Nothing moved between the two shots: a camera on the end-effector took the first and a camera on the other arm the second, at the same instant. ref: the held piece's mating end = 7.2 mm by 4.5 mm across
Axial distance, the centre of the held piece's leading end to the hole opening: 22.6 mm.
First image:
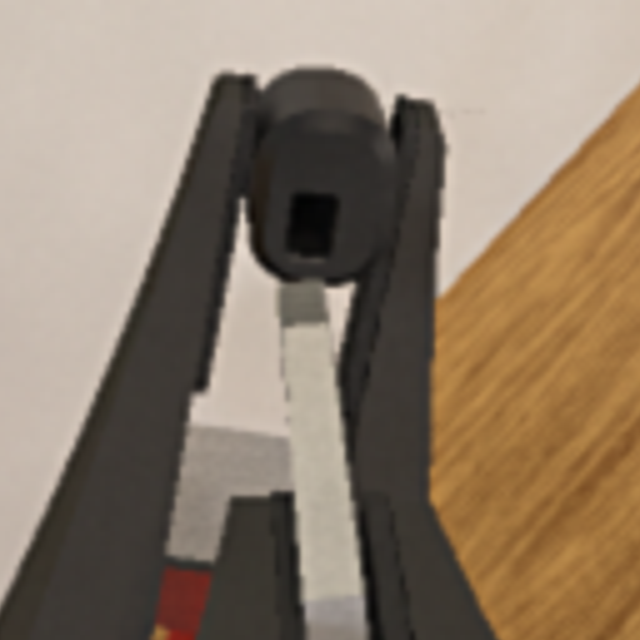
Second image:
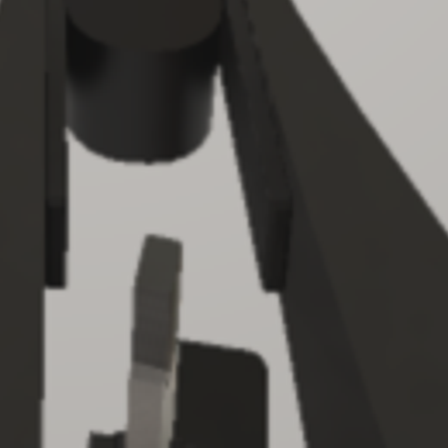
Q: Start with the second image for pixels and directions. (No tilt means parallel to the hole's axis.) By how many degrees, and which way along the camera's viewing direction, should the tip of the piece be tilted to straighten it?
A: 2.3° toward the camera

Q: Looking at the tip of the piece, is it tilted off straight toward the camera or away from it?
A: Away

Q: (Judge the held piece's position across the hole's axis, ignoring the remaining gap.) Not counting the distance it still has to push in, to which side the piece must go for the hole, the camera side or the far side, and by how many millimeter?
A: To the camera side, 1.0 mm.

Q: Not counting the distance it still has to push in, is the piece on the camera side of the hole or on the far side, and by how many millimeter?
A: On the far side, 1.0 mm.

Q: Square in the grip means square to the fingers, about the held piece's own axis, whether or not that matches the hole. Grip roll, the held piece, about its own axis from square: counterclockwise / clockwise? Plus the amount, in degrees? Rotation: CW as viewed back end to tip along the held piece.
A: Counterclockwise, 7.5°
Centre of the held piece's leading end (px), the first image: (303, 314)
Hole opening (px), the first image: (311, 227)
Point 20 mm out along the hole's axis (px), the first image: (325, 312)
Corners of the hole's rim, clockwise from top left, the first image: (293, 192), (338, 197), (329, 260), (285, 256)
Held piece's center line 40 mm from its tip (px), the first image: (332, 587)
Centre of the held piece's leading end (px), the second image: (159, 261)
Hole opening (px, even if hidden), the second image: (146, 114)
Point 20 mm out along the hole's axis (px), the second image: (139, 251)
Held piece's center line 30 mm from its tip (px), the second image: (149, 445)
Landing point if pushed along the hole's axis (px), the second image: (168, 109)
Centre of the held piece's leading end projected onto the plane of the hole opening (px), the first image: (290, 217)
